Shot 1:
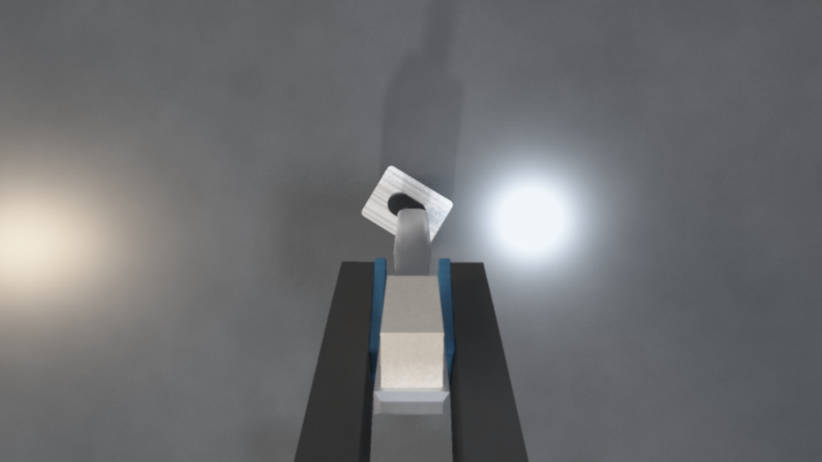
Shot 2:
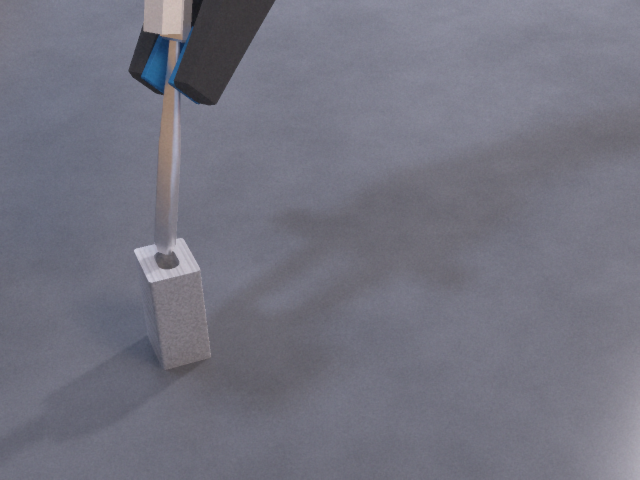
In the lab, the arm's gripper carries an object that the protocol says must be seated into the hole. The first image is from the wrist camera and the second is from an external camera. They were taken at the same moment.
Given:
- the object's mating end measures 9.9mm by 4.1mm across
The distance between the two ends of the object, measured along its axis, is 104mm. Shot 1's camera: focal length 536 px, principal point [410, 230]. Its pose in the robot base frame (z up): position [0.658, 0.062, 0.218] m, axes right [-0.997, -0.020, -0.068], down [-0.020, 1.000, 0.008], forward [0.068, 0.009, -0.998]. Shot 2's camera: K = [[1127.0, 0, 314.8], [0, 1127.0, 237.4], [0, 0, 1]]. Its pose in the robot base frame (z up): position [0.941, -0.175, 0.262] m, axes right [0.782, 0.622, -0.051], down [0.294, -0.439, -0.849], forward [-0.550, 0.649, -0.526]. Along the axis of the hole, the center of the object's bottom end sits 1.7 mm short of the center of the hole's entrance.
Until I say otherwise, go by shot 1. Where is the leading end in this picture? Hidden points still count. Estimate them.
[412, 212]
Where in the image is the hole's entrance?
[406, 208]
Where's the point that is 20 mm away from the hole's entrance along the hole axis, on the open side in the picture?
[401, 206]
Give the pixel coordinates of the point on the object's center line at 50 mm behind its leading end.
[412, 268]
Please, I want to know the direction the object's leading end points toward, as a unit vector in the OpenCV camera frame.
[0.00, -0.31, 0.95]
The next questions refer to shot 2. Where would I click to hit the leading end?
[164, 252]
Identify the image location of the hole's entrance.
[166, 259]
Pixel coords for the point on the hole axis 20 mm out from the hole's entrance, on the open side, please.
[159, 212]
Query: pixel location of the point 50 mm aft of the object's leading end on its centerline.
[170, 118]
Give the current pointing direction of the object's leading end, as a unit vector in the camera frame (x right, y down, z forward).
[-0.08, 0.96, 0.27]
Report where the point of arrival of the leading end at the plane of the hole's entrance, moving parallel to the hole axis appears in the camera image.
[164, 256]
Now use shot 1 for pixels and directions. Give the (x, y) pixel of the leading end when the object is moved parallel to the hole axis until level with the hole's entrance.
[413, 212]
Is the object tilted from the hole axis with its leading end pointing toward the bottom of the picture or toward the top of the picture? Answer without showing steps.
up
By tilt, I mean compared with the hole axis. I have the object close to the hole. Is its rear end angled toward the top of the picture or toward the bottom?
Bottom
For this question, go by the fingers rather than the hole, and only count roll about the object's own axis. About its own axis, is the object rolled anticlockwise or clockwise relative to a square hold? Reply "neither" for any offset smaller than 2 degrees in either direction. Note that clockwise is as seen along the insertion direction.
neither
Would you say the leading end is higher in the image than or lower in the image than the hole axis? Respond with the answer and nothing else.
lower
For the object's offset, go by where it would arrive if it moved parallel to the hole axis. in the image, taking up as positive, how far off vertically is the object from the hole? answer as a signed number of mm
-1.2 mm
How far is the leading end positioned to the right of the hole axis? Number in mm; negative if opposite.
2.1
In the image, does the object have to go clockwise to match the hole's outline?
Yes.
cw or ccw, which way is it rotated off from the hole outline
ccw
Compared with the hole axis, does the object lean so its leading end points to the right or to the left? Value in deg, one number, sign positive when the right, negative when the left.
-3
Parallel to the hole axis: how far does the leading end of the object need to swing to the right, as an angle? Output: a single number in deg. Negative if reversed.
3
